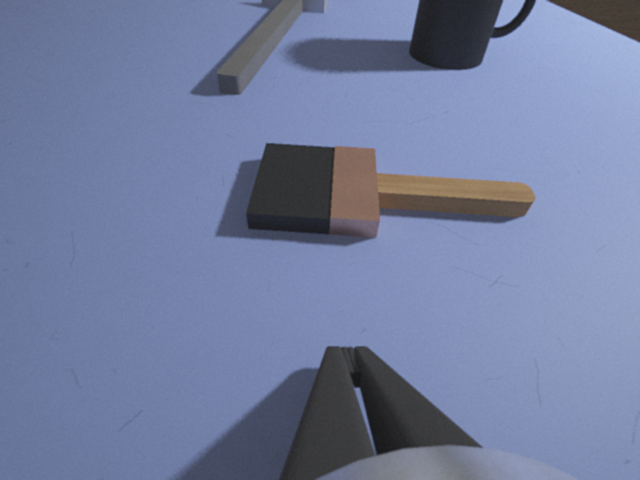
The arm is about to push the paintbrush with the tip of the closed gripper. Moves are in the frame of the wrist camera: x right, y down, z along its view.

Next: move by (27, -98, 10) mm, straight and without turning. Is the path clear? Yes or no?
Yes

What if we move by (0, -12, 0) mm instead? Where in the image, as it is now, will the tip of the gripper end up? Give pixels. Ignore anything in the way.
(347, 323)
